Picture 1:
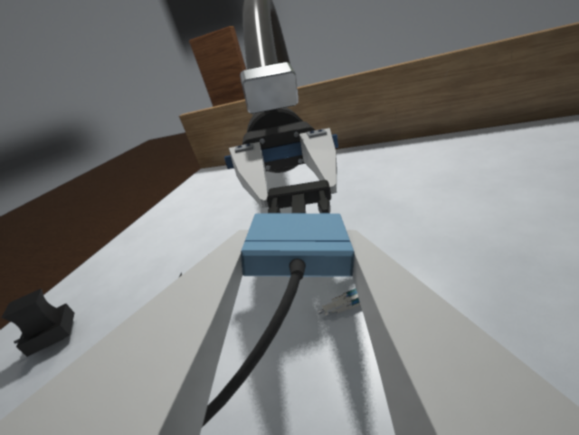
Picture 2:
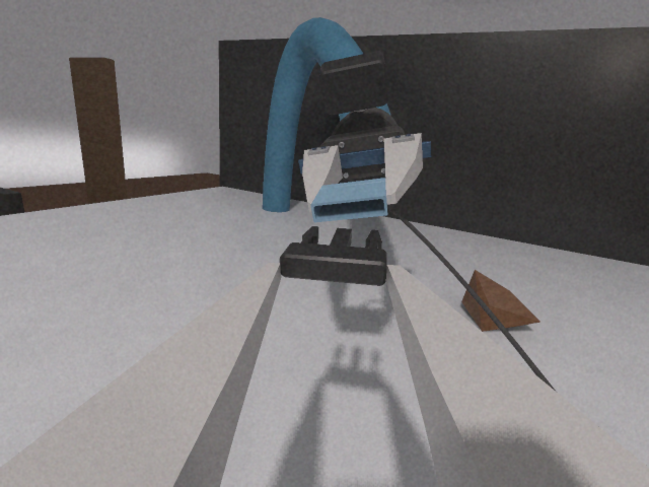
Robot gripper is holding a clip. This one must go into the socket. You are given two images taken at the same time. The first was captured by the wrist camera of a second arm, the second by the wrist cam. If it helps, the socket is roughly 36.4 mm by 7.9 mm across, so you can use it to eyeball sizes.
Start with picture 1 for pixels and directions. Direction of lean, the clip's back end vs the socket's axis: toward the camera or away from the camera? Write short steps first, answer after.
Leading end at (299, 219)
30 mm back along its center line: (298, 196)
If it were straight, that would be at (298, 200)
The difference has a component of 4.3 px toward the camera
At about 1.55 px/mm, that's 4.3 / 1.55 = 2.8 mm
Its back end leans asin(2.8 / 30) = 5° that way, so its leading end points away from the camera
Answer: toward
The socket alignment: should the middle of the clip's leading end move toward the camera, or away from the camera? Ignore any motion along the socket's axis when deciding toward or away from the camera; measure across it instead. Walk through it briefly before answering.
Picture 1: leading end at (299, 219), socket at (297, 224)
Picture 2: leading end at (344, 234), socket at (348, 209)
Let g be the gap along the axis, d the offset away from picture 1's camera, and s the offset to the right in picture 1
s ≈ 0.9 mm
In picture 1 it looks 2.6 mm out along the axis: 0.39 g - 0.92 d + 0.01 s = 2.6
In picture 2 it looks 11.8 mm out along the axis: 0.35 g + 0.87 d + 0.34 s = 11.8
Solving: g = 19.4 mm, d = 5.4 mm
Answer: toward
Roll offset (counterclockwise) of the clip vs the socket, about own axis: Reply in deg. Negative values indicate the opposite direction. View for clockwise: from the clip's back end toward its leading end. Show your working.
Across its leading end, its midline runs from (269, 223) to (329, 214)
Matched to the socket, that would run from (269, 219) to (329, 219)
So it's rolled about 9° clockwise
Answer: -9
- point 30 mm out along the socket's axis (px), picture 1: (297, 202)
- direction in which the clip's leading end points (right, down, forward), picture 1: [-0.02, 0.46, -0.89]
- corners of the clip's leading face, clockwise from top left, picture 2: (311, 225), (378, 230), (377, 243), (311, 238)
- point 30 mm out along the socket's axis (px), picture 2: (342, 233)
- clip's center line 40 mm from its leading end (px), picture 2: (331, 270)
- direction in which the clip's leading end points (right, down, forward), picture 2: [0.17, -0.35, 0.92]
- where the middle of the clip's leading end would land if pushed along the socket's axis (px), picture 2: (348, 219)
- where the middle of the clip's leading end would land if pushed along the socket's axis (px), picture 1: (299, 234)
